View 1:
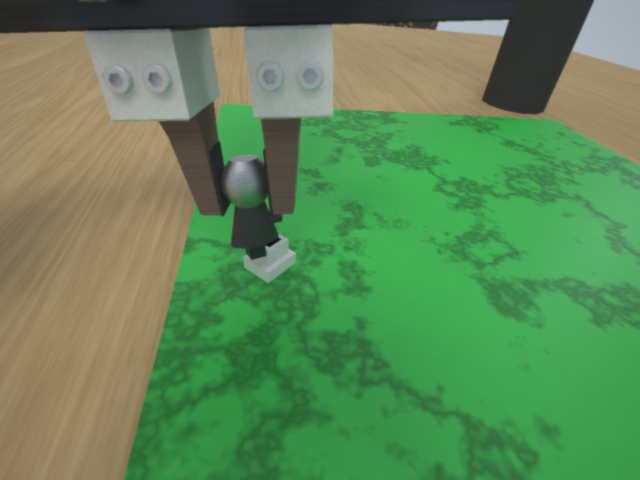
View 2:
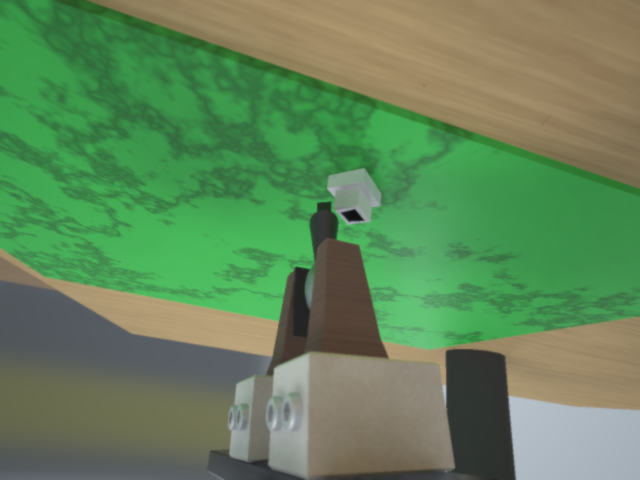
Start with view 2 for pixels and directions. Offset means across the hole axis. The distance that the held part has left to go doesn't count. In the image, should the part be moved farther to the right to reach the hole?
Yes

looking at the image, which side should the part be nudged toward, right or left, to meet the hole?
right

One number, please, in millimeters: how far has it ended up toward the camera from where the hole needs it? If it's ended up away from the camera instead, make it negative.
+6.9 mm

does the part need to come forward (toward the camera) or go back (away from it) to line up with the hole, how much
back, 6.9 mm

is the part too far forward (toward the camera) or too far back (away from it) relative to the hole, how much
too far forward, 6.9 mm

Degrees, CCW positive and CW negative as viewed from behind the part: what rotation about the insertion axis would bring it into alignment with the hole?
29°

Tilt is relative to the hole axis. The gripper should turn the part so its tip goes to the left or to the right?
So the tip goes to the right.

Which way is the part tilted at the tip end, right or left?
Left

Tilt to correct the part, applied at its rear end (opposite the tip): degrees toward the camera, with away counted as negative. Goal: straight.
-4°

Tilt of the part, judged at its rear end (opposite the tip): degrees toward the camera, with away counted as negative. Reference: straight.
4°

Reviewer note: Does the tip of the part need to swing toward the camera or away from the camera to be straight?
The tip needs to swing 4° toward the camera.
